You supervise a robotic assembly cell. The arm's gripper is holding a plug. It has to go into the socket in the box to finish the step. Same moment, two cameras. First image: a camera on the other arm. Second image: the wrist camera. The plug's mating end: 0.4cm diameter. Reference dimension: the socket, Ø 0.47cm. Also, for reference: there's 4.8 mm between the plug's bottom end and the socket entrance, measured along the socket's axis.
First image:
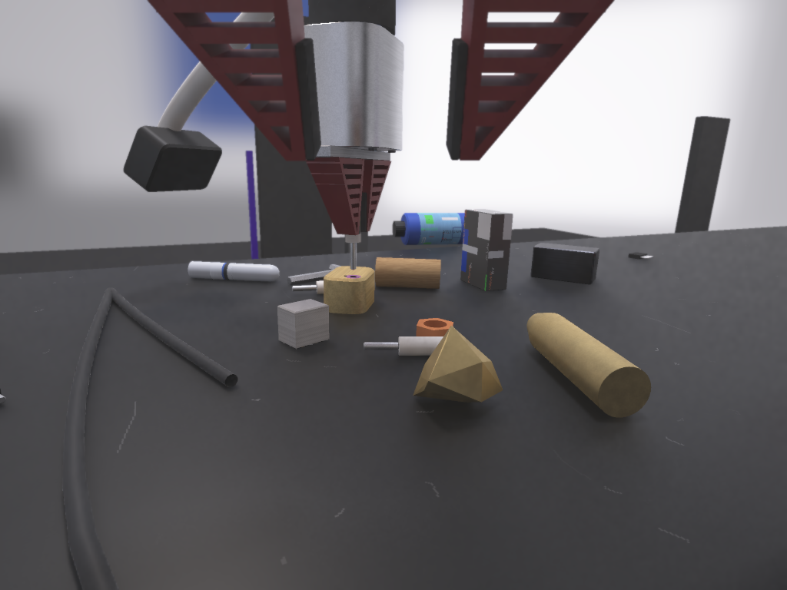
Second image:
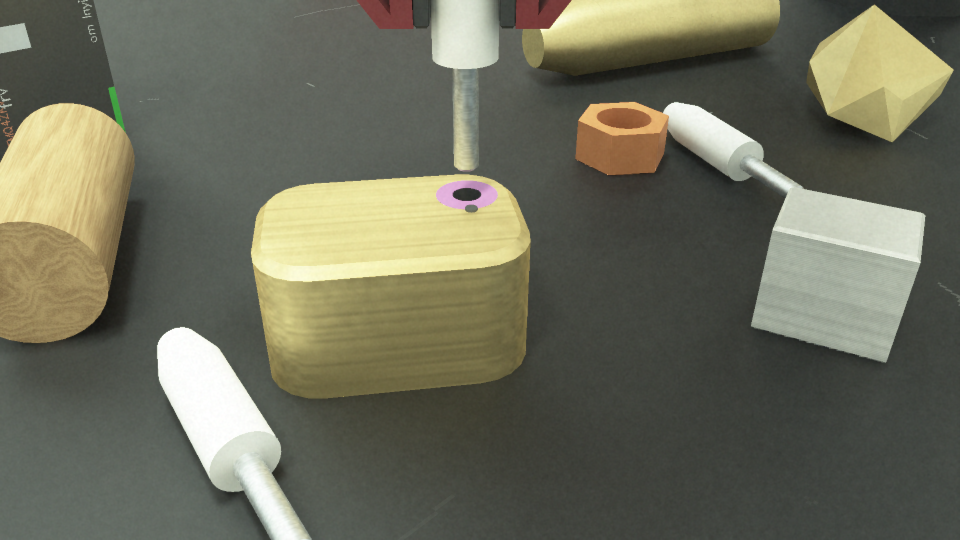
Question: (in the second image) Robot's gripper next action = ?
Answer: It's lined up and straight, so guide it straight in.
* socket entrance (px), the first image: [353, 276]
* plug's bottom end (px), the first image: [353, 269]
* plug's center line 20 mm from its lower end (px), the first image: [352, 238]
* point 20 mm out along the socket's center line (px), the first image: [353, 246]
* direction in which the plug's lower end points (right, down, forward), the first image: [-0.01, 0.96, 0.26]
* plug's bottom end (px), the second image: [466, 167]
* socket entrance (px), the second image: [466, 194]
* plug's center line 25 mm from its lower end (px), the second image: [464, 9]
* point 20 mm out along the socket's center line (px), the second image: [466, 75]
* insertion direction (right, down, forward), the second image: [0.00, 0.84, 0.54]
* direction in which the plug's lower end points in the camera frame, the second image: [0.00, 0.84, 0.55]
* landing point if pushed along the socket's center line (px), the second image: [466, 194]
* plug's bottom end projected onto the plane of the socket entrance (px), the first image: [353, 276]
